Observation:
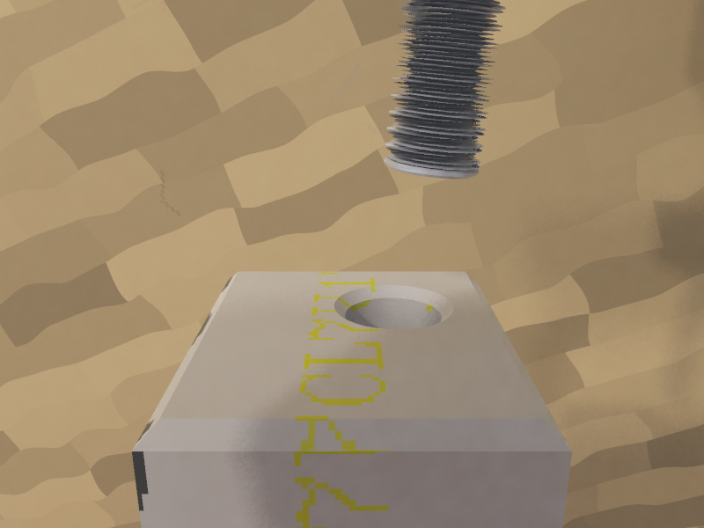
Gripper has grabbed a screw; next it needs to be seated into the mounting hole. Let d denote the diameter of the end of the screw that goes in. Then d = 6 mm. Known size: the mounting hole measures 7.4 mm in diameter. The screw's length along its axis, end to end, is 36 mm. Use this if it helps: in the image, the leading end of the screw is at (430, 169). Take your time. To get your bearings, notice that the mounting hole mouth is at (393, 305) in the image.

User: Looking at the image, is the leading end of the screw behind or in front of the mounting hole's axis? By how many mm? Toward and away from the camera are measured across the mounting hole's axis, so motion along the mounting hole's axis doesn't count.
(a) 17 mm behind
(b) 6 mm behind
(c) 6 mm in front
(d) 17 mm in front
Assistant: c
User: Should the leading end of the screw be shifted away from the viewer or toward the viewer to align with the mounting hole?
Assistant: Away
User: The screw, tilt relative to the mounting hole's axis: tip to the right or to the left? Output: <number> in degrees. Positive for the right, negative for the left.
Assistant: -5
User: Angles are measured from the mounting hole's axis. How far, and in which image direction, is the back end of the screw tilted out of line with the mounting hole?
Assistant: 5° to the right
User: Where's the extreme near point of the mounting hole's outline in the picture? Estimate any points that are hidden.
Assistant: (391, 324)
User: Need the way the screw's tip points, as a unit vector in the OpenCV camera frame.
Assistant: [-0.09, 0.95, 0.31]
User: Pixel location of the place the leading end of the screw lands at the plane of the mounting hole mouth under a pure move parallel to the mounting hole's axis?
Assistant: (423, 340)
